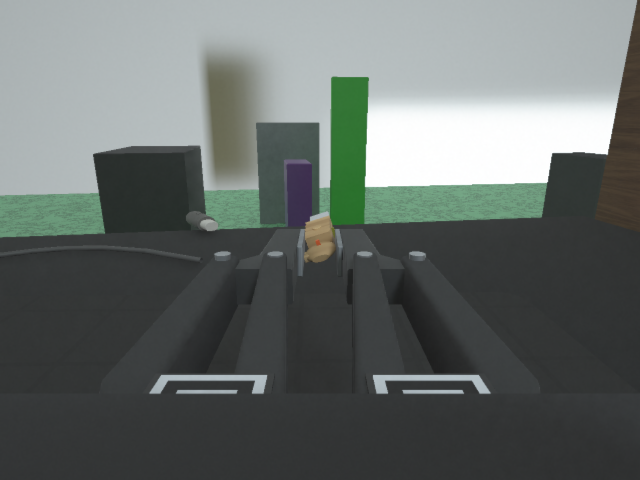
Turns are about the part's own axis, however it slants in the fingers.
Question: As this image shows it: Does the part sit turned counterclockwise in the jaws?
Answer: Yes

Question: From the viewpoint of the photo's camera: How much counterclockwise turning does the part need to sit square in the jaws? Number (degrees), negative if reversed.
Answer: -18
